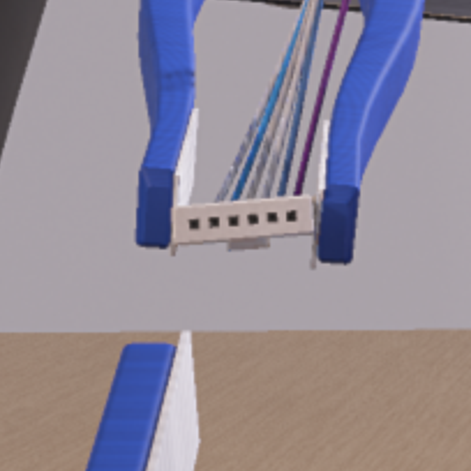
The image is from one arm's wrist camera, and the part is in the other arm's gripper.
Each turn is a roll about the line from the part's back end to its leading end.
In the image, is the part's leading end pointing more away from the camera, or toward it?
Toward

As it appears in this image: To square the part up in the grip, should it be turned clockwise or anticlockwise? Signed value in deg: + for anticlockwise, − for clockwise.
-10

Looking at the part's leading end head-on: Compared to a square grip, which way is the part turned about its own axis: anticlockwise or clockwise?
Anticlockwise
